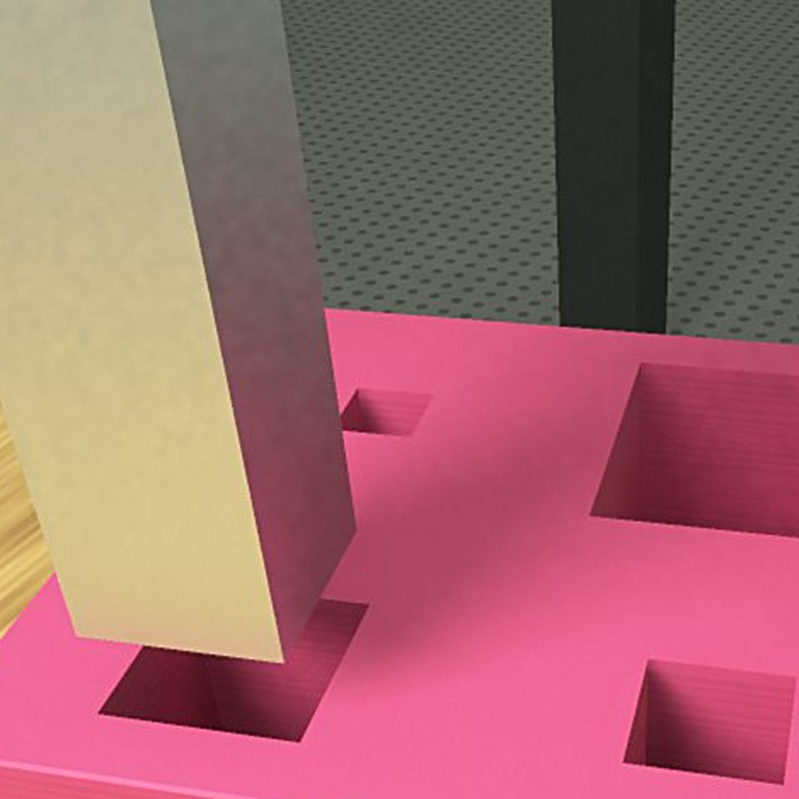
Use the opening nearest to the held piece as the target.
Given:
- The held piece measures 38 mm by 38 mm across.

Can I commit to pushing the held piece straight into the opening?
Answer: Yes. It's lined up and straight, so slide it straight in.
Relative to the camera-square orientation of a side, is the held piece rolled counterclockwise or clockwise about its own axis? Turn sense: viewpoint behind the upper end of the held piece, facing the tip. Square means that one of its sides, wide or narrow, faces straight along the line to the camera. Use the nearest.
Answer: Clockwise
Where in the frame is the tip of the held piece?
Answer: (223, 586)
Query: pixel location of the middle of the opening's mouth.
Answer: (239, 656)
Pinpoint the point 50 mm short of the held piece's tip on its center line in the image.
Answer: (166, 337)
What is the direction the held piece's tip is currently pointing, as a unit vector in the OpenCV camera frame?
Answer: [0.03, 0.77, 0.64]
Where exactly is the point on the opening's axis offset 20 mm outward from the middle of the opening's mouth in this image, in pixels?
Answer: (219, 573)
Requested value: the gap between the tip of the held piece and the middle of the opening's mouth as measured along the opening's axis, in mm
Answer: 17.0 mm
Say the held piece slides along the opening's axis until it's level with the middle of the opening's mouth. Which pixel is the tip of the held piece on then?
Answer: (240, 657)
